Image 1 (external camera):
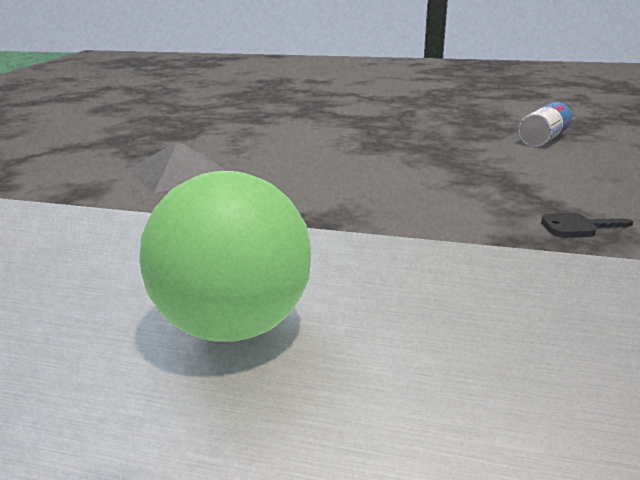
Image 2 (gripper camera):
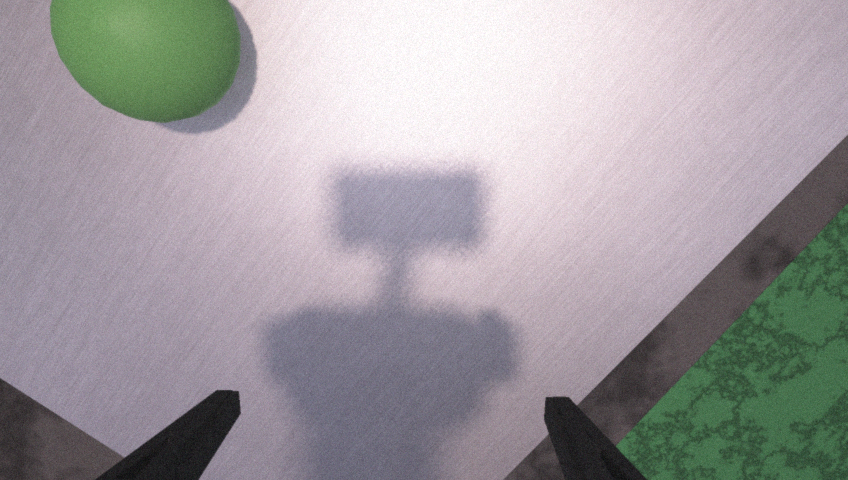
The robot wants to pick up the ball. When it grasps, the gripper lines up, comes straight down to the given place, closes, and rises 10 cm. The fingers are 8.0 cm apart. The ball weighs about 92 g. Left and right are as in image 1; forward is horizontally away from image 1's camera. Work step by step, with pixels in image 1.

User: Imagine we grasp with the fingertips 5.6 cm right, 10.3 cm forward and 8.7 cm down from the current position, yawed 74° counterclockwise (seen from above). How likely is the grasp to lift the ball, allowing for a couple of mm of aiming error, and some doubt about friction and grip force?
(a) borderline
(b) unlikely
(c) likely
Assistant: Open fingertips: [104, 284] and [343, 265]
Their height above the table: 4.3 cm
Way in: clear.
The fingers overlap it by 0.4 cm from their tips.
They only catch its edge, so the first finger pushes it aside.
Answer: b
